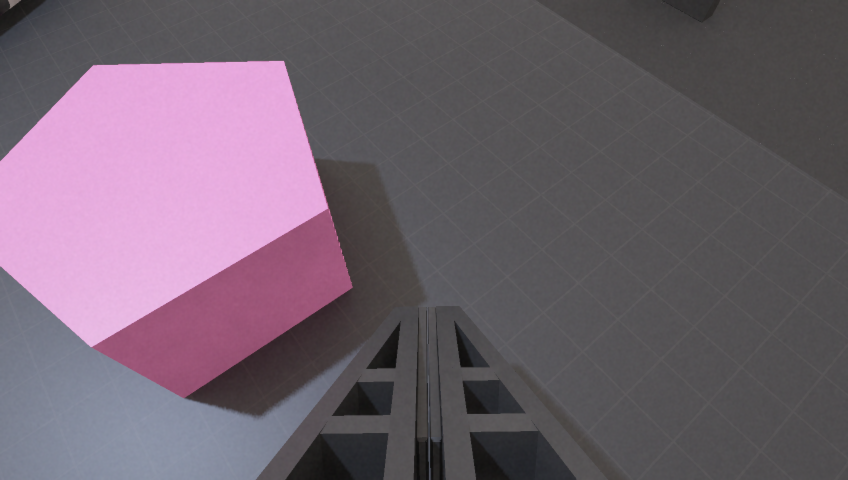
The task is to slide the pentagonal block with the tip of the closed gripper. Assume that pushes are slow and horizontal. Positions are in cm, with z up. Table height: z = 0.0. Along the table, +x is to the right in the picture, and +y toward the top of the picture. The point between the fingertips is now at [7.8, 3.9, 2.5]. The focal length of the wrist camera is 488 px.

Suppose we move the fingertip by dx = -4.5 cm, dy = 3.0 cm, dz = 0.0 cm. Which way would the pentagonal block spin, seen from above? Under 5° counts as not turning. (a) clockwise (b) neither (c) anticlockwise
c
